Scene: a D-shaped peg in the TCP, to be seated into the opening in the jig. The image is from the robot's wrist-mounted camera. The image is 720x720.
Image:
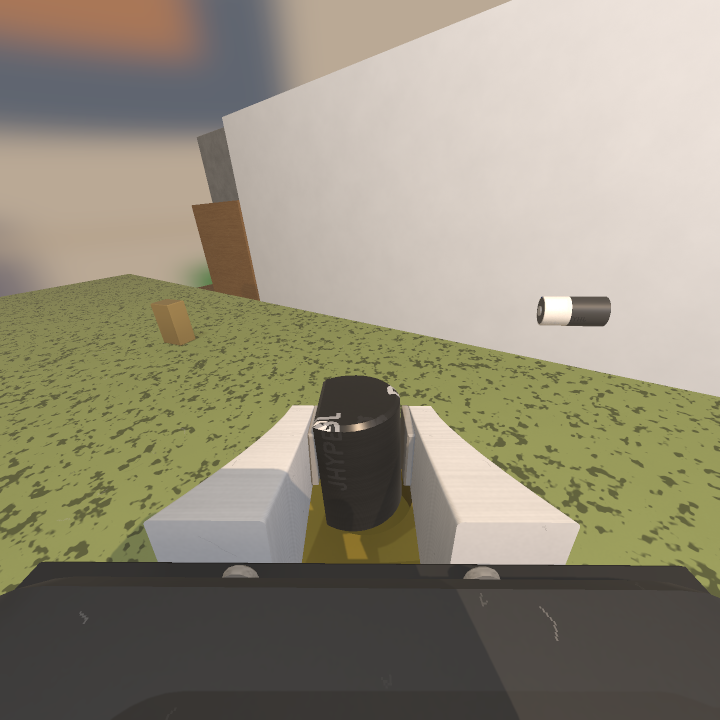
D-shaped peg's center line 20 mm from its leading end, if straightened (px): (351, 447)
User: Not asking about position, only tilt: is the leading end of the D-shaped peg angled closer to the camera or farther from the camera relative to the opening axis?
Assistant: Closer
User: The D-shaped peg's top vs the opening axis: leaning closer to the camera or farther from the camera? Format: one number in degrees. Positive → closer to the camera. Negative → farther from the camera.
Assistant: -2
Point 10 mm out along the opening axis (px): (364, 472)
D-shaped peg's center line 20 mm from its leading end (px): (352, 445)
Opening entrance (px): (366, 492)
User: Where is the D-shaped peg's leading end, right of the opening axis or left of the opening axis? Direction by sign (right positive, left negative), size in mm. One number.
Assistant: -3.5
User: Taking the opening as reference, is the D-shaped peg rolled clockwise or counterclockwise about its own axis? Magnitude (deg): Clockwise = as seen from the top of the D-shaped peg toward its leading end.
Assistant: 1° clockwise
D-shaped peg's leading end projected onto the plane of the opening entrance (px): (358, 513)
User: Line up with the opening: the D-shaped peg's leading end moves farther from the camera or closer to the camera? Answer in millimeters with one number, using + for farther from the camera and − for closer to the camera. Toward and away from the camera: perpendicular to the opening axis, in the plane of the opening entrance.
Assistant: +8.8
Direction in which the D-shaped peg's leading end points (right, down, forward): [0.06, 0.91, 0.40]
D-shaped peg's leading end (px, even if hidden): (356, 493)
